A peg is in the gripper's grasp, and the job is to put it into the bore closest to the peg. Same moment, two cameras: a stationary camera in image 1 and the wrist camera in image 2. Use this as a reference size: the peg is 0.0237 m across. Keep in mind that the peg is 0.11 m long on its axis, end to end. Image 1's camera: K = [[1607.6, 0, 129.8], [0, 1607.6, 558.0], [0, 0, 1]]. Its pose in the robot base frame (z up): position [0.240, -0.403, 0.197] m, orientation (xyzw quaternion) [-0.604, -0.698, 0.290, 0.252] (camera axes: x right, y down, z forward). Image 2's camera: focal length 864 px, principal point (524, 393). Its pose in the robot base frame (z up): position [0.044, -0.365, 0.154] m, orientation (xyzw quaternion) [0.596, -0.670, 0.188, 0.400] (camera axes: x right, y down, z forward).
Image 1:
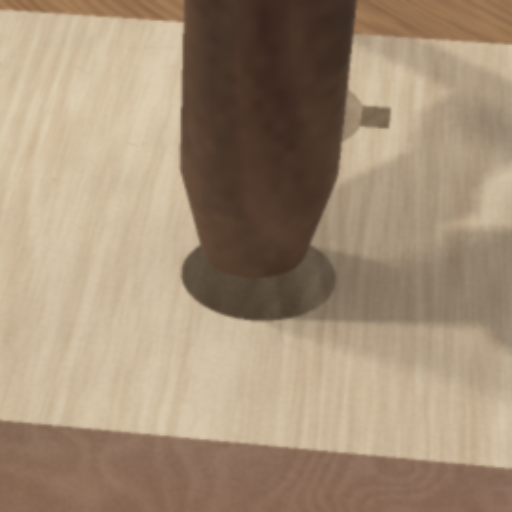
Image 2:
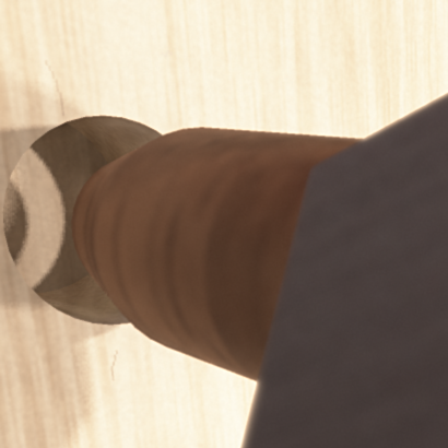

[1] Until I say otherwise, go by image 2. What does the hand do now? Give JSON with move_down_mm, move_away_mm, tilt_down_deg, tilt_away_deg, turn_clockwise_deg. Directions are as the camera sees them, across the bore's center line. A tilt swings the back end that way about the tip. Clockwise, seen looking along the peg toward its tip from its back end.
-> {"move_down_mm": 0.1, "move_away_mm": -1.0, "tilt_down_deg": 0, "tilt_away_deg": 0, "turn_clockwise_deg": 0}
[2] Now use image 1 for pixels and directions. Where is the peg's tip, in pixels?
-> (253, 247)
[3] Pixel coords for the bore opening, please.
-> (258, 274)
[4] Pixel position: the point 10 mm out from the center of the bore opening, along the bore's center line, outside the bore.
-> (262, 220)
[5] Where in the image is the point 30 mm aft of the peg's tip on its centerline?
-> (265, 68)
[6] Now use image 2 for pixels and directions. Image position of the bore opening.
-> (116, 223)
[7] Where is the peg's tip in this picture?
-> (144, 229)
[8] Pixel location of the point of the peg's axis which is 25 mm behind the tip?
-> (270, 257)
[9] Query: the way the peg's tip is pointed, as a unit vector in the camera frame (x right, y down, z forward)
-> [-0.76, -0.23, 0.61]
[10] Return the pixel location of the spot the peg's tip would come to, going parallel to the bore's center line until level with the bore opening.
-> (124, 224)
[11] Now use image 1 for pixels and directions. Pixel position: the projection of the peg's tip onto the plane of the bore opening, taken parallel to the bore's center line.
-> (252, 273)
